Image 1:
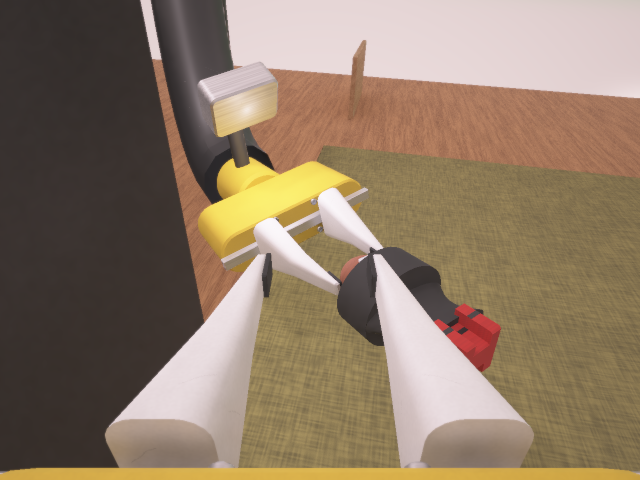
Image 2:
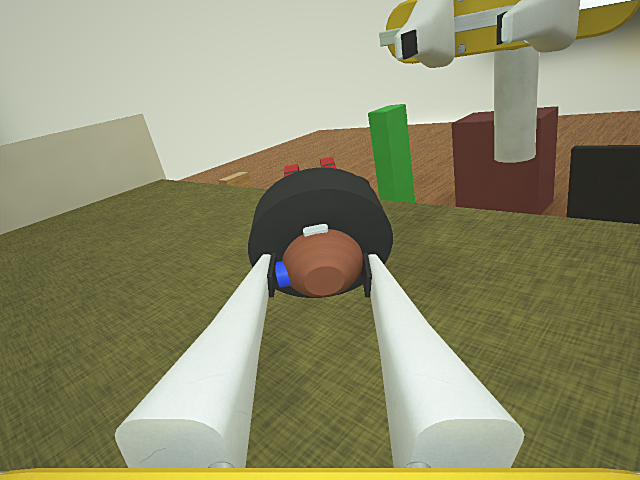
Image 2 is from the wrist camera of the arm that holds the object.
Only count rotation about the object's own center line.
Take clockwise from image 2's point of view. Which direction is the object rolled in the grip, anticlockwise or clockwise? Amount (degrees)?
11 degrees anticlockwise
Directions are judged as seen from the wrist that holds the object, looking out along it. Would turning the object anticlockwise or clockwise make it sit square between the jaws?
Clockwise
